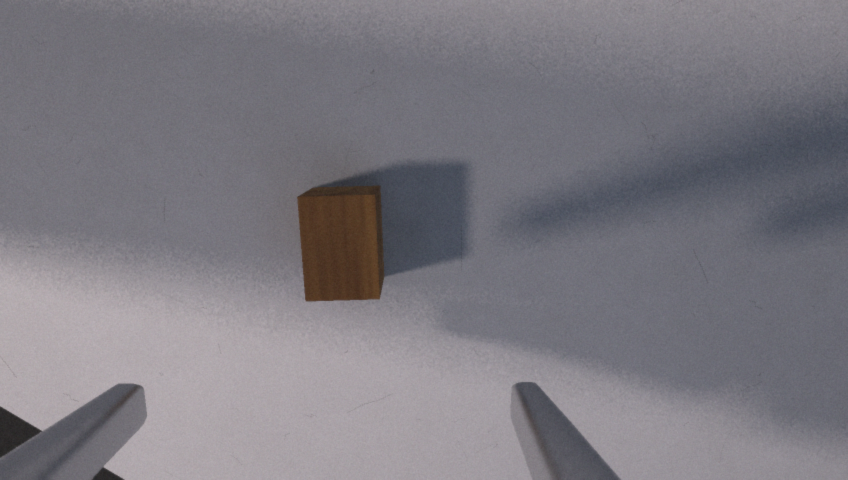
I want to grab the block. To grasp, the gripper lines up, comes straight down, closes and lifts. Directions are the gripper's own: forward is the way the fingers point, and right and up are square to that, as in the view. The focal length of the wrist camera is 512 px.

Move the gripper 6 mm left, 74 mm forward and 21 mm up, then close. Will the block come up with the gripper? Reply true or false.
true

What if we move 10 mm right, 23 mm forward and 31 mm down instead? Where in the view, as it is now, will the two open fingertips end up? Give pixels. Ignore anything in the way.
[231, 455] and [526, 453]

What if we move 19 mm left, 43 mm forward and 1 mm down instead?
[156, 334] and [430, 334]

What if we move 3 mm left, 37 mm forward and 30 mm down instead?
[206, 425] and [478, 424]

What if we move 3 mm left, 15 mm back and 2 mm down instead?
[99, 445] and [510, 443]
